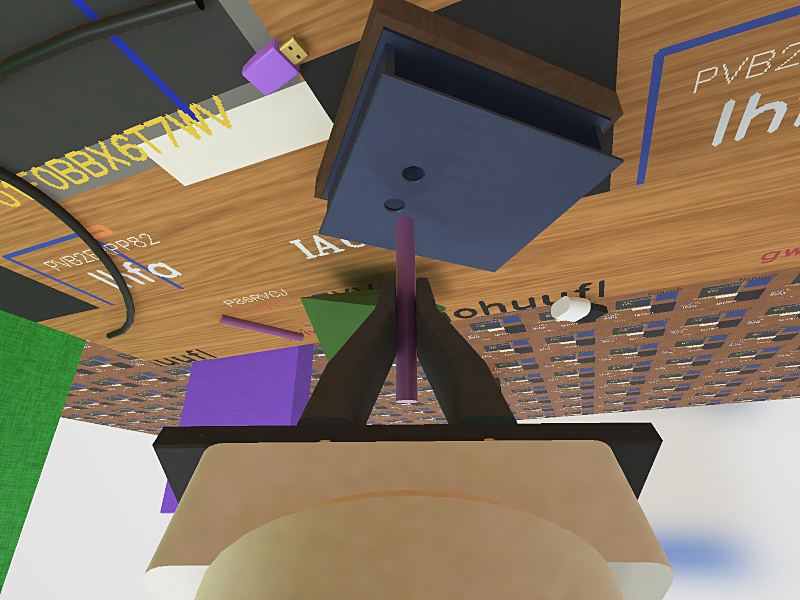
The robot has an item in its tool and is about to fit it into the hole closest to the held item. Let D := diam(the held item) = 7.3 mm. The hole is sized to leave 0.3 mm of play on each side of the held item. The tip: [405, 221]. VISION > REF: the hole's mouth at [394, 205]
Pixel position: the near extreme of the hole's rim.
[394, 199]
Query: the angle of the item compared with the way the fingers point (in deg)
38
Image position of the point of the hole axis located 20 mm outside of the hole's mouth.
[394, 247]
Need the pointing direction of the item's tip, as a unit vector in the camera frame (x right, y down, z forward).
[-0.01, -0.93, 0.36]
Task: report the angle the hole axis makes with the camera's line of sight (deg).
51
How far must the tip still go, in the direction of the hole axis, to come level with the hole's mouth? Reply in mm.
8.6 mm
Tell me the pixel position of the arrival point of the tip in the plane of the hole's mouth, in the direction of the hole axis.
[404, 204]
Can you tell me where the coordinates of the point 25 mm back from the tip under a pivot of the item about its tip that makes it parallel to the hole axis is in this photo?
[405, 276]
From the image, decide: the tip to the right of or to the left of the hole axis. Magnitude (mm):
4.2 mm right
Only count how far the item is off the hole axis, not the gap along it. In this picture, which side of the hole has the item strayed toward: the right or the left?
It has strayed toward the right.
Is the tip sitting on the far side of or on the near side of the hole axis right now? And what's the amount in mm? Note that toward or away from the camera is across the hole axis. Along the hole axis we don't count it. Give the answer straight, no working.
1.0 mm to the near side
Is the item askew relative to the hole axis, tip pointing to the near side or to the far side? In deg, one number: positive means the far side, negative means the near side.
-5
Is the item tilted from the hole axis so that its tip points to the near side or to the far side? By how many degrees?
5° to the near side
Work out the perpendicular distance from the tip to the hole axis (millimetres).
4.3
